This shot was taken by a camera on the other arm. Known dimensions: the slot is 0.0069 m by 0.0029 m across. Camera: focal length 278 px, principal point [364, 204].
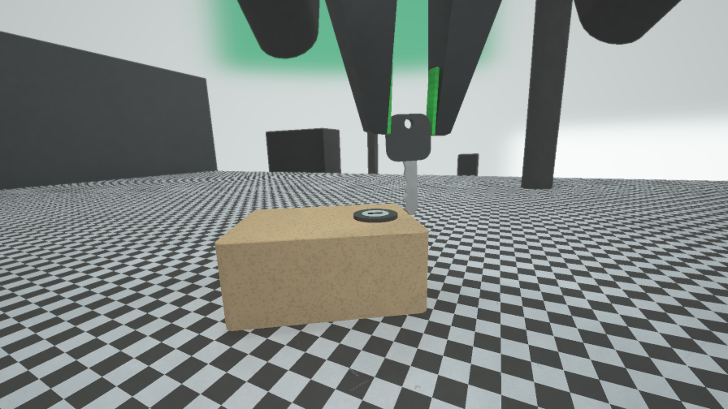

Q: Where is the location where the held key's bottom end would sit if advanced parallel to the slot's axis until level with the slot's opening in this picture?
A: [410, 214]
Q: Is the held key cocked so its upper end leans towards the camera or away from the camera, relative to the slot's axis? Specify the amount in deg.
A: 1° away
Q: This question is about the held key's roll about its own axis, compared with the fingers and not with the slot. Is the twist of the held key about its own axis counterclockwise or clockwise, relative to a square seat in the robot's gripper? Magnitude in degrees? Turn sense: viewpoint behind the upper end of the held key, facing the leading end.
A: Unclear from this view: probably between 27° clockwise and 6° counterclockwise. A closer look or another angle would help.
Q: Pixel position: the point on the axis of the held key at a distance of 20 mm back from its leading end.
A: [409, 168]
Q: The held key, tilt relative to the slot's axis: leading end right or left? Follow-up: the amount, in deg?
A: 2° right
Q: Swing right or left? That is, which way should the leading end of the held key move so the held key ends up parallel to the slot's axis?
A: Left
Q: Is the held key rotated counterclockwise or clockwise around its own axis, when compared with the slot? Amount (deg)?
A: Can't tell exactly from this view: probably between 17° clockwise and 16° counterclockwise. I'd look again from closer, or from another side.
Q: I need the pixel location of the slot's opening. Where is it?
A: [375, 213]
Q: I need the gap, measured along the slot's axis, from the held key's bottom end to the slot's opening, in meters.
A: 0.0002
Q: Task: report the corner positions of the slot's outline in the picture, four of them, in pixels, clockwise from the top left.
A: [367, 212], [382, 212], [383, 213], [368, 214]
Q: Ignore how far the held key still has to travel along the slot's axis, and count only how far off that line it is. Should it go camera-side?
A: No.
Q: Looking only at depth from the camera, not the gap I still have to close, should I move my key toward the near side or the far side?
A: Toward the far side.
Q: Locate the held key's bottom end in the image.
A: [410, 214]
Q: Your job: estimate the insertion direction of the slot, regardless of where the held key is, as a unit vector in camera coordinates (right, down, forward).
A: [0.02, 0.98, 0.20]
